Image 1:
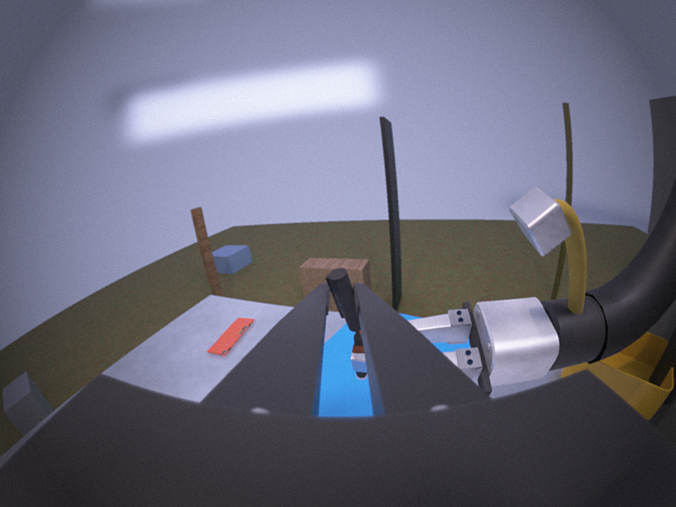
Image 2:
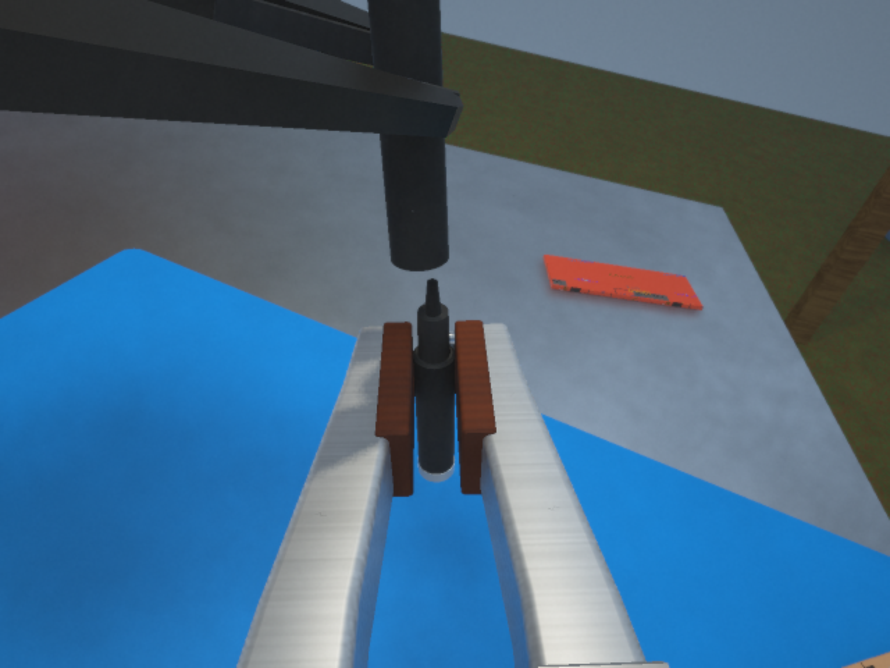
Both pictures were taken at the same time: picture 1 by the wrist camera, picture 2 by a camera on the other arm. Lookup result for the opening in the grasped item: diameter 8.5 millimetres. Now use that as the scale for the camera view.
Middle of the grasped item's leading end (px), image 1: (356, 326)
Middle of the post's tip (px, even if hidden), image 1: (357, 329)
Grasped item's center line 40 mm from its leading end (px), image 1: (340, 282)
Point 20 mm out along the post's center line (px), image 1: (355, 308)
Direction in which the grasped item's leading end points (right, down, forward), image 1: [0.28, 0.83, 0.48]
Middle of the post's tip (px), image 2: (432, 281)
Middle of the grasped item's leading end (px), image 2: (420, 259)
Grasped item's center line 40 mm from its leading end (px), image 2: (406, 37)
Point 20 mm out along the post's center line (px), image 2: (430, 193)
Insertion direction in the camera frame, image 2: [0.00, 0.75, 0.66]
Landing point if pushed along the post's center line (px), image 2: (420, 282)
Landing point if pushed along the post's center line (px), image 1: (357, 331)
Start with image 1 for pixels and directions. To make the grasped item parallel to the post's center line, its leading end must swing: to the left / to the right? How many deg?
Left, 9.8 deg
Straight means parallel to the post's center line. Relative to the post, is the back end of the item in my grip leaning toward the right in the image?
No
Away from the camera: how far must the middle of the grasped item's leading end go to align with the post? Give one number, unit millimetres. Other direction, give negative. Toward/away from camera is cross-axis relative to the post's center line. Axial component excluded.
2
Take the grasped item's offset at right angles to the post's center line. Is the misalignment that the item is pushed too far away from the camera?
No
